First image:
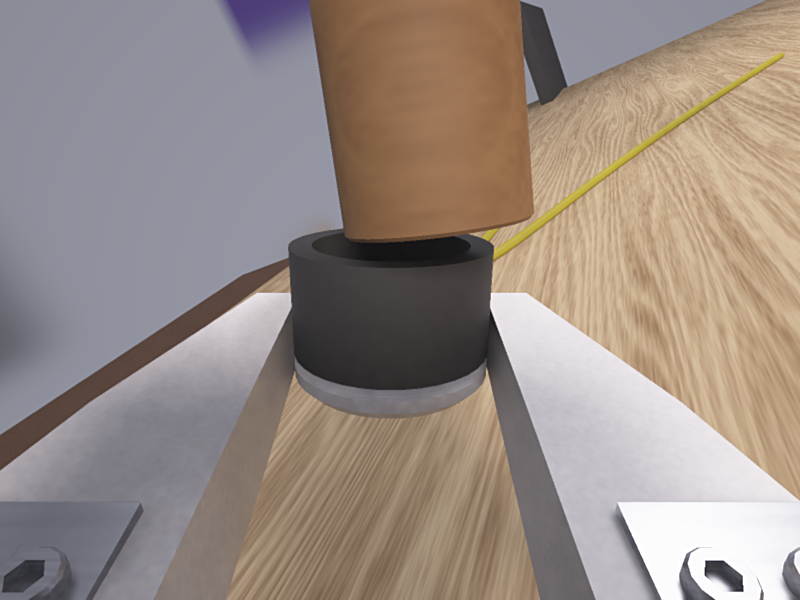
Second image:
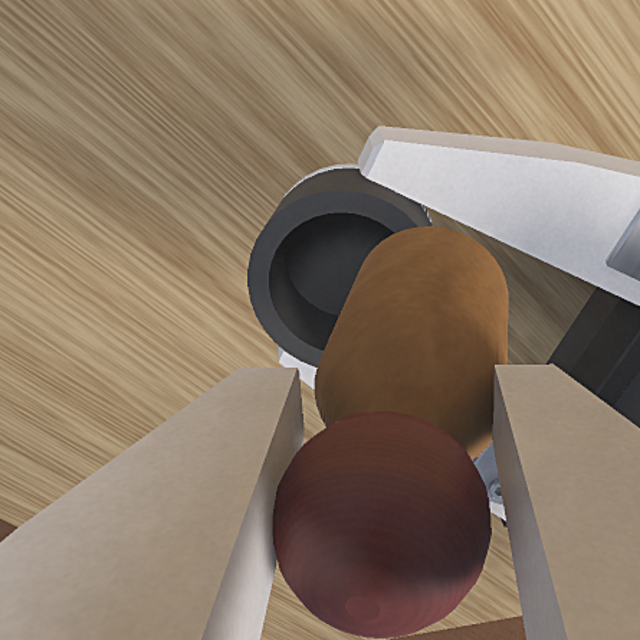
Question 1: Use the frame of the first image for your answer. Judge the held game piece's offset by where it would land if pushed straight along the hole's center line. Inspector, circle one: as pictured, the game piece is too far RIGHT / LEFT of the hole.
Right

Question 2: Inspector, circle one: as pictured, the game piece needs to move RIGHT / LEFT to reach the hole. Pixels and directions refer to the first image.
Left

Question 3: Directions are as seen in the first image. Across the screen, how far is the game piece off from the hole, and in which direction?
7 mm to the right

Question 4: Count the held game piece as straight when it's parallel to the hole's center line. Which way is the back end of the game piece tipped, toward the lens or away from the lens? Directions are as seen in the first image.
Away from the lens

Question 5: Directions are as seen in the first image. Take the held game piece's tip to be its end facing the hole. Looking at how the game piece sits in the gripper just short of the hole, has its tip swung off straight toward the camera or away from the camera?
Its tip has swung 4° toward the camera.

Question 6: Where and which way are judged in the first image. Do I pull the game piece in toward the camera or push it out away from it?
Push it out away from the camera, 13 mm.

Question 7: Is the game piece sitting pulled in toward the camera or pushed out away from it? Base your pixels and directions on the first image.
Pulled in toward the camera, 13 mm.

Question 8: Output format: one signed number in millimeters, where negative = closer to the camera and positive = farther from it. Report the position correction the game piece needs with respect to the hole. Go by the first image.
13

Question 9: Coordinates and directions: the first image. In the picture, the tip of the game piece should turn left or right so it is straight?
left
